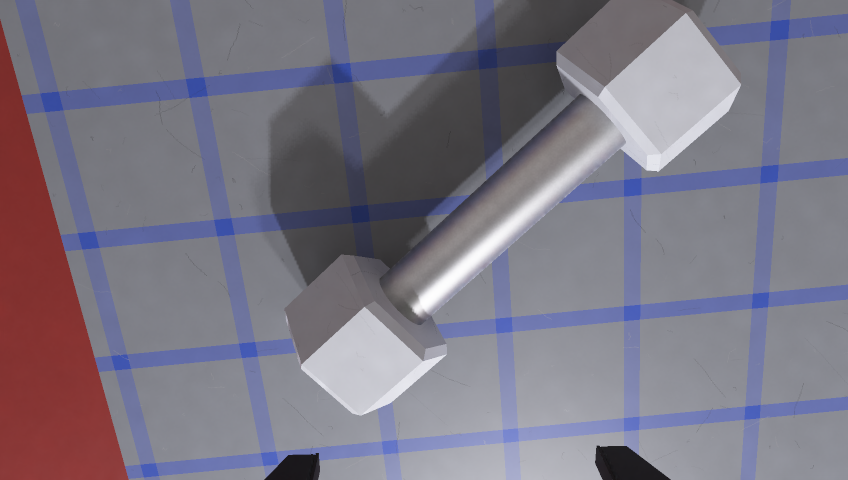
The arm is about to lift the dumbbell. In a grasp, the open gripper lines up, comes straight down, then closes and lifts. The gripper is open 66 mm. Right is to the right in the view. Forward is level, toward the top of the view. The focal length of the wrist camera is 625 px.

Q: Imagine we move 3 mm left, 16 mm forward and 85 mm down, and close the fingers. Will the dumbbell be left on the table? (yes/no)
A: yes

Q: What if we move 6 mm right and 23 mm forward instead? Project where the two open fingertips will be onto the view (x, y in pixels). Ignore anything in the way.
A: (340, 375) and (629, 368)

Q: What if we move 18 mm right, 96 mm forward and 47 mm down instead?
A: (394, 40) and (641, 37)

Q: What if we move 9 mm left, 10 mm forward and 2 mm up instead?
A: (276, 431) and (562, 424)

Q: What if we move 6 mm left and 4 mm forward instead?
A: (291, 447) and (570, 440)

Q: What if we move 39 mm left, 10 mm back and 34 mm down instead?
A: (201, 418) and (427, 413)

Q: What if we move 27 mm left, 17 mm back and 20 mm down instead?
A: (235, 469) and (474, 462)
